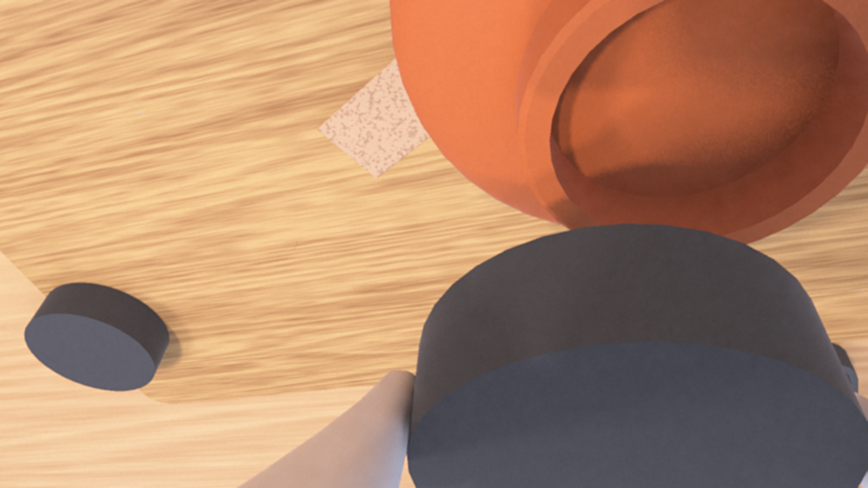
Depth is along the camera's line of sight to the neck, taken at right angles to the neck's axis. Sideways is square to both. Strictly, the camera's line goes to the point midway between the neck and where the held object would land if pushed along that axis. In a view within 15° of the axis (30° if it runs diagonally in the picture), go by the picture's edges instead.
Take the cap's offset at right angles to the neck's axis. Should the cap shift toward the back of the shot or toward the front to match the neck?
Toward the front
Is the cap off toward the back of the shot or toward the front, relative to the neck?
Toward the back
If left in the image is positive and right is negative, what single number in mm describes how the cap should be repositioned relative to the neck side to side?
-18.9 mm
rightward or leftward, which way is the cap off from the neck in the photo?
leftward
